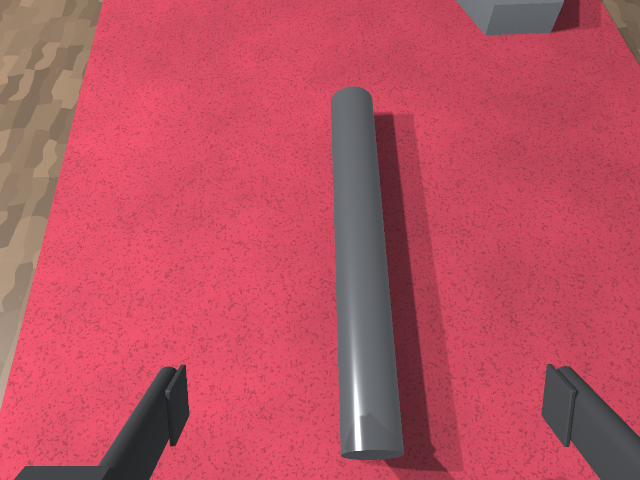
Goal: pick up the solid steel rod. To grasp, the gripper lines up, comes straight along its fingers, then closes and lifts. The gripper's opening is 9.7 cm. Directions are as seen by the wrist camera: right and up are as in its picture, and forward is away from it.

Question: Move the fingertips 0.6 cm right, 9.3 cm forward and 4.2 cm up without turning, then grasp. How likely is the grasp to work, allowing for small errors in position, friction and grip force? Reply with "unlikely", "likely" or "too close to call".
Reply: unlikely
